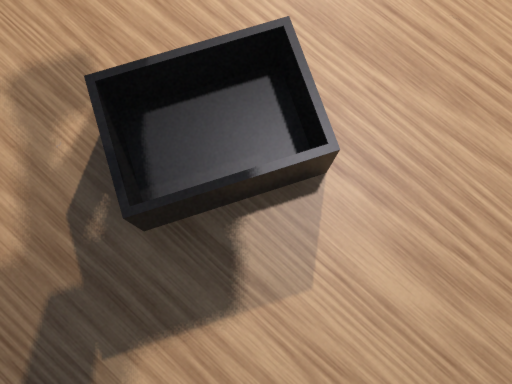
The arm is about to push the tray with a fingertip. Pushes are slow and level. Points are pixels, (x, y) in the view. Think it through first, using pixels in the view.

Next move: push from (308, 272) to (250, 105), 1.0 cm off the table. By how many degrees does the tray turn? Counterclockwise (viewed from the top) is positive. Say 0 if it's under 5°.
Center of mass: (214, 130)
Looking along the push, its line passes 2.1 cm right of the center of mass.
Pushing on the right turns it counterclockwise.
Answer: 38
